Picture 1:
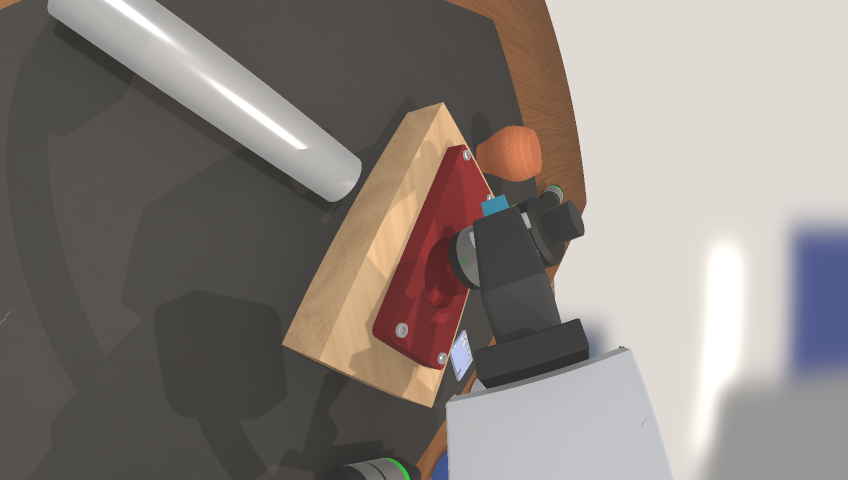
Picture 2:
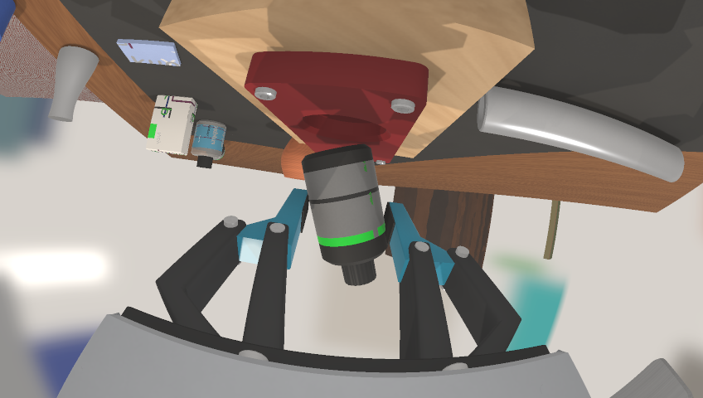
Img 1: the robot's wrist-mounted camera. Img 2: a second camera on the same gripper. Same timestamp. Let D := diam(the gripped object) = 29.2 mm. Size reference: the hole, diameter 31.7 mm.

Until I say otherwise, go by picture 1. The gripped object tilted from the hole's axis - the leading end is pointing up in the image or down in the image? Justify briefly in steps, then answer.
Leading end at (467,261)
50 mm back along its center line: (560,224)
If it were straight, that would be at (572,262)
The difference has a component of 36.1 px up in the image
At about 2.49 px/mm, that's 36.1 / 2.49 = 14.5 mm
Its rear end leans asin(14.5 / 50) = 17° that way, so its leading end points down in the image
=> down
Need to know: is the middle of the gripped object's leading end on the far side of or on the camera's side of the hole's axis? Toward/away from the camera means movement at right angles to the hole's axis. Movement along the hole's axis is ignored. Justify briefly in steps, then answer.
Picture 1: leading end at (467,261), hole at (446,275)
Picture 2: leading end at (335,150), hole at (343,130)
Let g be the gap along the axis, d the offset away from picture 1's camera, and s the offset downward in picture 1
s ≈ -6.9 mm
In picture 1 it looks 9.5 mm out along the axis: 0.86 g + 0.52 d + 0.01 s = 9.5
In picture 2 it looks -2.2 mm across the axis (right is positive): -0.79 d - 0.61 s = -2.2
Solving: g = 6.2 mm, d = 8.1 mm
=> far side
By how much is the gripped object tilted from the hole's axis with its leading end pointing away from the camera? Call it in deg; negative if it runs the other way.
12
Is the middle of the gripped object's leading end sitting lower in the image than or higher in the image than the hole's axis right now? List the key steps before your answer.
Leading end at (467,261), hole at (446,275)
Gap along the axis ≈ 6.3 mm
Pushed straight in, it lands at (455,261)
Its miss has a component of 14.5 px up in the image
Scale that way ≈ 2.1 px/mm
Offset = 14.5 / 2.1 = 6.9 mm
=> higher
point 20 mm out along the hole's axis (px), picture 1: (486,277)
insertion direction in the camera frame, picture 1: [-0.81, 0.01, 0.59]
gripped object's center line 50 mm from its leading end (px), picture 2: (357,263)
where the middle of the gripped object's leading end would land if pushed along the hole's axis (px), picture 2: (337,135)
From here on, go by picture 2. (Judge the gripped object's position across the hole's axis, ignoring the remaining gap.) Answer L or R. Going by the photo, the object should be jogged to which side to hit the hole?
R
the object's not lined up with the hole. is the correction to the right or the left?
to the right
